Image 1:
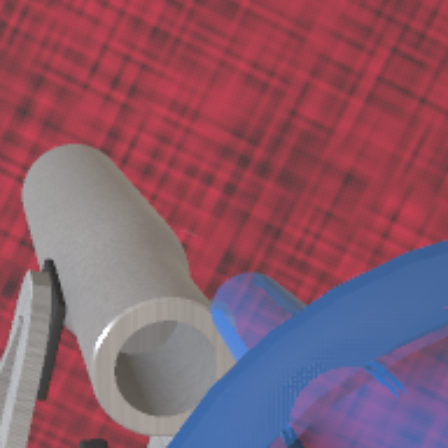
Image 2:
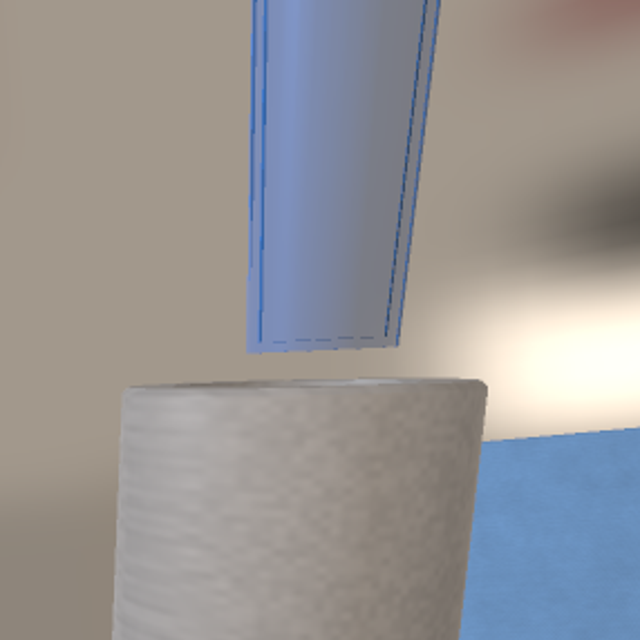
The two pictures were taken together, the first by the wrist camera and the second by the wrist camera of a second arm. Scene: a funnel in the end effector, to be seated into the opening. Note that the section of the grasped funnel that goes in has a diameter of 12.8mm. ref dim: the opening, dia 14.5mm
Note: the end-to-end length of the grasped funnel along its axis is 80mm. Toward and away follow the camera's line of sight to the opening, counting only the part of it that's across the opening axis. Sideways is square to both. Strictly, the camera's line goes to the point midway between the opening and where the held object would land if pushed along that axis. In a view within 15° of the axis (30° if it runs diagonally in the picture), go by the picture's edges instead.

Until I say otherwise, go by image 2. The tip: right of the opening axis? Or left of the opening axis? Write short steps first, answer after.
Tip at [320, 350], opening at [290, 383]
Gap along the axis ≈ 2.1 mm
Pushed straight in, it lands at [317, 377]
Its miss has a component of 26.5 px right
Scale that way ≈ 15.85 px/mm
Offset = 26.5 / 15.85 = 1.7 mm
Final answer: Right
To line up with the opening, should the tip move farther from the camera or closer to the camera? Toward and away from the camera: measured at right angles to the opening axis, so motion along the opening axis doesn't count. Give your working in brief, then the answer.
Image 2: tip at [320, 350], opening at [290, 383]
Image 1: tip at [248, 308], opening at [166, 369]
Let g be the gap along the axis, d the offset away from image 2's camera, and s the offset to the right in image 2
s ≈ 1.7 mm
In image 2 it looks 2.5 mm out along the axis: 1.0 g + 0.03 d = 2.5
In image 1 it looks 13.7 mm across the axis (right is positive): 0.93 d + 0.36 s = 13.7
Solving: g = 2.1 mm, d = 14.1 mm
Final answer: Closer
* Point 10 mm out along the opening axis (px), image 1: [180, 397]
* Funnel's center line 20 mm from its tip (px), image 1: [293, 359]
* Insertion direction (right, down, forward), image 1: [-0.03, -0.28, 0.96]
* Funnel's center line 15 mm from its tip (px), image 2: [333, 145]
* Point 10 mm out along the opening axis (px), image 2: [302, 225]
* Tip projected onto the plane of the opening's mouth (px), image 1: [244, 303]
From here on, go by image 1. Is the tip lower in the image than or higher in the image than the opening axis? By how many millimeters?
9.6 mm higher
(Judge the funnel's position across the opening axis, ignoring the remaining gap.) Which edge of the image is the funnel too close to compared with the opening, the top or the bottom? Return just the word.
top
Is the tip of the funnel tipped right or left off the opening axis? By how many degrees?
1° right
